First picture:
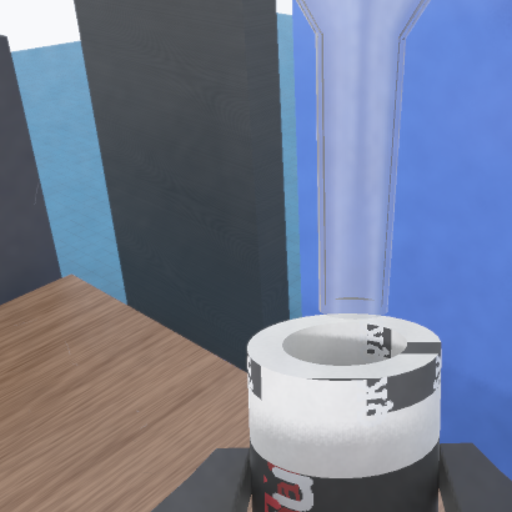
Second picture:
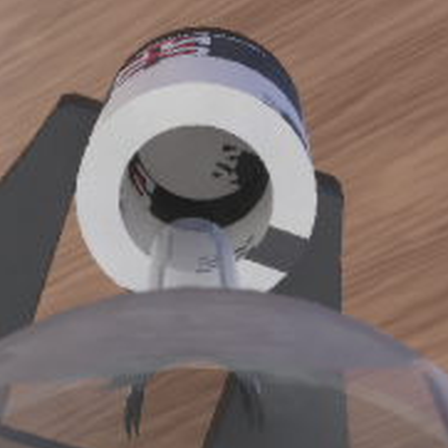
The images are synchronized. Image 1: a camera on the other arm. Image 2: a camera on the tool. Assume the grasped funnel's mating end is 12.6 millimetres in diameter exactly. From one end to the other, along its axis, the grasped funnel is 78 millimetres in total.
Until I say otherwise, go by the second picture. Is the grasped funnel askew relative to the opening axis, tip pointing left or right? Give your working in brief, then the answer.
Tip at (192, 257)
30 mm back along its center line: (193, 371)
If it were straight, that would be at (182, 376)
The difference has a component of 10.9 px right
At about 10.34 px/mm, that's 10.9 / 10.34 = 1.1 mm
Its rear end leans asin(1.1 / 30) = 2° that way, so its tip points left
Final answer: Left

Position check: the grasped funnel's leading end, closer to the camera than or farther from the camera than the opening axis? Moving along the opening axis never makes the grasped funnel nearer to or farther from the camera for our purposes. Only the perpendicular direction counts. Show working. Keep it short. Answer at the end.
The second picture: tip at (192, 257), opening at (196, 199)
The first picture: tip at (353, 309), opening at (344, 342)
Let g be the gap along the axis, d the offset away from the second picture's camera, and s the offset to the right in the second picture
s ≈ 0.1 mm
In the second picture it looks 6.9 mm out along the axis: 0.34 g + 0.94 d = 6.9
In the first picture it looks 4.7 mm out along the axis: 0.94 g - 0.33 d + 0.08 s = 4.7
Solving: g = 6.7 mm, d = 4.9 mm
Final answer: Farther
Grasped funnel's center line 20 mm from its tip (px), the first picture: (357, 173)
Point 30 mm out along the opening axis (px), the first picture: (343, 148)
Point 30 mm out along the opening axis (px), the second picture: (187, 300)
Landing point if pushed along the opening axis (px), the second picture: (194, 237)
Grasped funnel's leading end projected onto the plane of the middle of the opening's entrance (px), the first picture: (353, 353)

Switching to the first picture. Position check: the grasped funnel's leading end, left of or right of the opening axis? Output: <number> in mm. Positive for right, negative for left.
1.3

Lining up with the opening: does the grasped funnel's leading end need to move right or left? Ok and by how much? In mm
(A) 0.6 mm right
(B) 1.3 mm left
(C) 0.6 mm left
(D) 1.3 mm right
B
